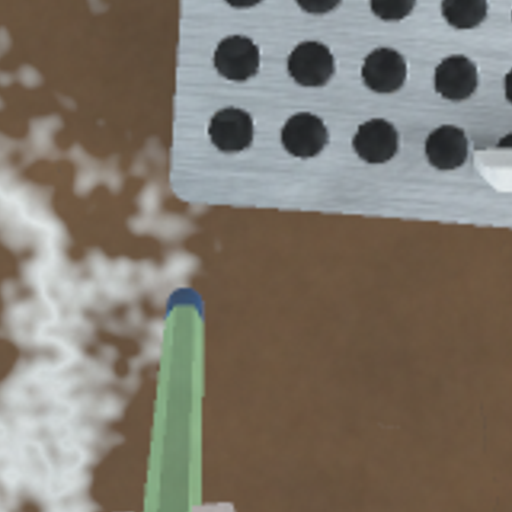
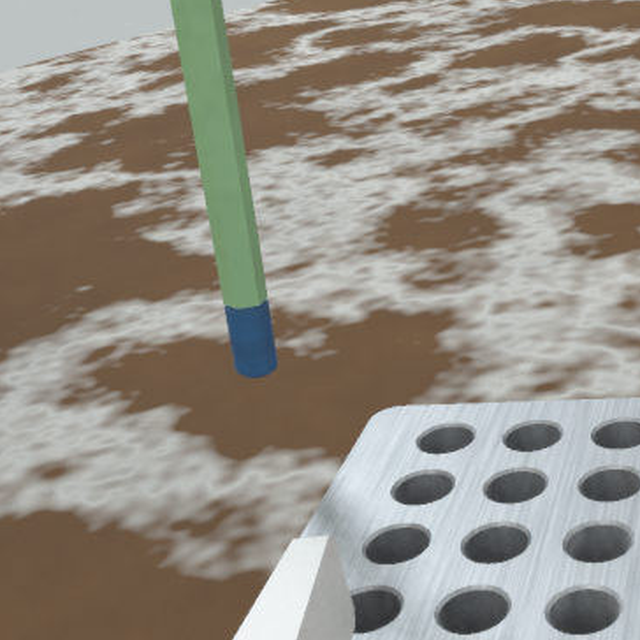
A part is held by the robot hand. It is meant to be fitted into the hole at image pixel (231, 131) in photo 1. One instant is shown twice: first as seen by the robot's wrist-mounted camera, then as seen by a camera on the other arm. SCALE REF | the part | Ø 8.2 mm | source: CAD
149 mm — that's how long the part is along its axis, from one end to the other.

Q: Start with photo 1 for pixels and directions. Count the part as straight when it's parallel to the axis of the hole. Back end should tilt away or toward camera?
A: away
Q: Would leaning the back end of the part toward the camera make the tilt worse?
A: Yes
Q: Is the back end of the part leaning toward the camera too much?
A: Yes
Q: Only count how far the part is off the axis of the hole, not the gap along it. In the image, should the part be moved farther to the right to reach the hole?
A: Yes
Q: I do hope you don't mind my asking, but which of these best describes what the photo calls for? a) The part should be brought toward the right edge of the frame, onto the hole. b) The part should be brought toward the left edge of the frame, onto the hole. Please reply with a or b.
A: a
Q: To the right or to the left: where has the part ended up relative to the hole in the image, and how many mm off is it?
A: To the left, 12.5 mm
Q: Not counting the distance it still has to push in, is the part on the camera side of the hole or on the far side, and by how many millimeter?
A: On the far side, 37.0 mm.
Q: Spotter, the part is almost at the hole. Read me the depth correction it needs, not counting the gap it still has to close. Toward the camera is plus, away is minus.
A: +37.0 mm
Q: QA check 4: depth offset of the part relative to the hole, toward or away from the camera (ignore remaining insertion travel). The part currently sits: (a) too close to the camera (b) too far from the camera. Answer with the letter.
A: b
